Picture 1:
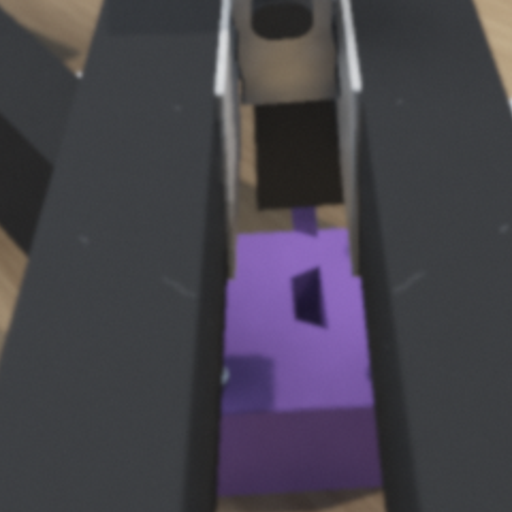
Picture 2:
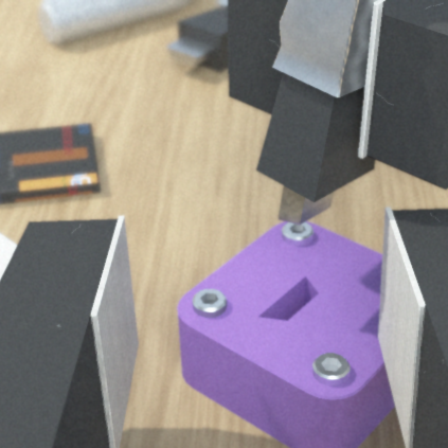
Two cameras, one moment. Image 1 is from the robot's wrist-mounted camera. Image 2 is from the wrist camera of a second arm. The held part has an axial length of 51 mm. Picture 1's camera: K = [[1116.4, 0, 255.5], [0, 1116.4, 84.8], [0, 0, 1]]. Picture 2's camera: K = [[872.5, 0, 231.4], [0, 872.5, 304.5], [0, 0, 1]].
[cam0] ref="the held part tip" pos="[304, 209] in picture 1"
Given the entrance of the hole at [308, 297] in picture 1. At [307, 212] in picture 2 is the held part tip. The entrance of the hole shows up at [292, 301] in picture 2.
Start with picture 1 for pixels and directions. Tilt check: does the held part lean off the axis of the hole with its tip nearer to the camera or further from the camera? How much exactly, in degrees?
Further, 7 deg
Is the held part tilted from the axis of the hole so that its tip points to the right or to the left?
Right
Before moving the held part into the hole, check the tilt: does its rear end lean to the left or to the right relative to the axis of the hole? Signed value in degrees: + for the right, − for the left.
-3
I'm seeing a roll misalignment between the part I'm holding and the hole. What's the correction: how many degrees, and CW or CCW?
3° CCW
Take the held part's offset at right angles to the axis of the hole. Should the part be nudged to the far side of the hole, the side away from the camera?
Yes
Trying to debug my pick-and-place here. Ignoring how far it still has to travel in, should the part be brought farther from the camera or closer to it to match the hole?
Farther
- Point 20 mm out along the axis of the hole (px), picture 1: [305, 180]
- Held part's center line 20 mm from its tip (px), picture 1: [292, 88]
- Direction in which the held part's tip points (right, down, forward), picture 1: [0.10, 0.79, 0.60]
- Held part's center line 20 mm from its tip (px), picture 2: [331, 93]
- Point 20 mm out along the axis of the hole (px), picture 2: [297, 202]
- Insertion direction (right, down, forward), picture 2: [0.01, 0.75, 0.66]
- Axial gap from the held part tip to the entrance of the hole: 17 mm
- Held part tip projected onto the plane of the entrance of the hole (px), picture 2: [302, 295]
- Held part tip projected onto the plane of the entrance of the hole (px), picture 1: [306, 308]
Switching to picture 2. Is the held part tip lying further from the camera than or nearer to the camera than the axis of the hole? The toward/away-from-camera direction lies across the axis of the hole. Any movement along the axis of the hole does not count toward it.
Further
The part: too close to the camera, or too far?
Too far
